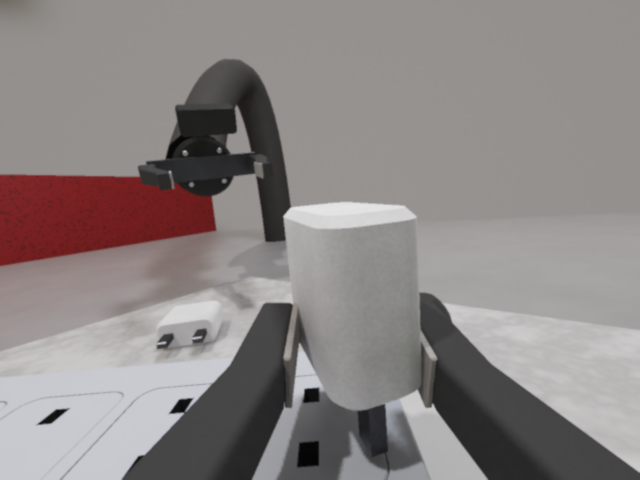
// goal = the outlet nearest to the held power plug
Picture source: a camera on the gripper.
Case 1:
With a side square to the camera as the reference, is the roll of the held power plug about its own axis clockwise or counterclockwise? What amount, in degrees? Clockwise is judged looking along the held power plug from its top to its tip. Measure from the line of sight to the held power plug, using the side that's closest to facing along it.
counterclockwise, 20.6°
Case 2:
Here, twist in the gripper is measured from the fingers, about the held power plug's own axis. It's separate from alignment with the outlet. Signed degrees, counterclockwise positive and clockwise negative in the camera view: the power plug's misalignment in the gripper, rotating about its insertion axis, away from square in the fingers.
17.6°
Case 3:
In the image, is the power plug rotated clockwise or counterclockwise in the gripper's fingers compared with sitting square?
counterclockwise
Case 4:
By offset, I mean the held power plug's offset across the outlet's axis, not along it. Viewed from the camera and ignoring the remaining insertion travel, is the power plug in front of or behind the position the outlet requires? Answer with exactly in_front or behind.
in_front
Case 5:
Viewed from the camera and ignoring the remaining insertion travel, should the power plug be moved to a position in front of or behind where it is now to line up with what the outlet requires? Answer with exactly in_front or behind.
behind
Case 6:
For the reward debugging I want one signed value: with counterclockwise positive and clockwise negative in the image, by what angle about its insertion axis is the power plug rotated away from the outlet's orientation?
17.7°
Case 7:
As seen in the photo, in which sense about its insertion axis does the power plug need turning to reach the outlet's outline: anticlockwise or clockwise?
clockwise
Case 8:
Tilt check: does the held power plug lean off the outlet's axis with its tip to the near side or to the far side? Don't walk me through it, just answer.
far side
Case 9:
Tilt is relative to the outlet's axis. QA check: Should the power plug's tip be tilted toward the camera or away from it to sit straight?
The tip should be tilted 2.7° toward the camera.
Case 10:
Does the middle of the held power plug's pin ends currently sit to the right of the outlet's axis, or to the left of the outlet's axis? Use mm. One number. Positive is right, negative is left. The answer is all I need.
+11.6
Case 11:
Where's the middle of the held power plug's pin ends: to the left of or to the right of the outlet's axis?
right
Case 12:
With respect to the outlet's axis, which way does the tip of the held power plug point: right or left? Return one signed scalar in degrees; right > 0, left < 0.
-0.4
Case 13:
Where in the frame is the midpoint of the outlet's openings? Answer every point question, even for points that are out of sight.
(310, 420)
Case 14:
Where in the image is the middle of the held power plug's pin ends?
(353, 413)
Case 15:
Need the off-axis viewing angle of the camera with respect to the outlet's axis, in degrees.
53.1°
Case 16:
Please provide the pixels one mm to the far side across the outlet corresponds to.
2.6
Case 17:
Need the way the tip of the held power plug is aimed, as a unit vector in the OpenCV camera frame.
[0.09, 0.98, 0.17]
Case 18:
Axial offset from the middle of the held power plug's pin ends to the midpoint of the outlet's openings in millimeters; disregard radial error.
2.3 mm
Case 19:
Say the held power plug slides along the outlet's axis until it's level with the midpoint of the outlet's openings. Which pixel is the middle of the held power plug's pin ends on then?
(354, 421)
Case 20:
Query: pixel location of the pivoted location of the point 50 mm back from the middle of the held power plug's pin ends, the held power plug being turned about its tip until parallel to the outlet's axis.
(337, 222)
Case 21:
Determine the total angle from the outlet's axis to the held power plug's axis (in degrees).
2.7°
